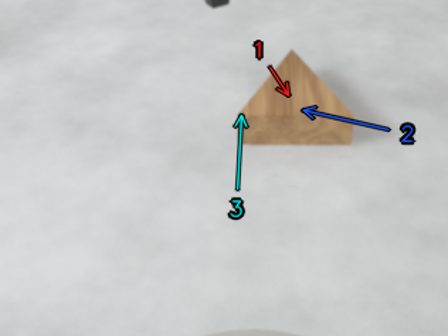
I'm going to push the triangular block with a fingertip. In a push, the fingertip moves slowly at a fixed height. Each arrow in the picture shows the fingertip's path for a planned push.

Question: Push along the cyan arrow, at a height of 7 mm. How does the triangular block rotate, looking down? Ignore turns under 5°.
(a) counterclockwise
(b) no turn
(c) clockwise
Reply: c
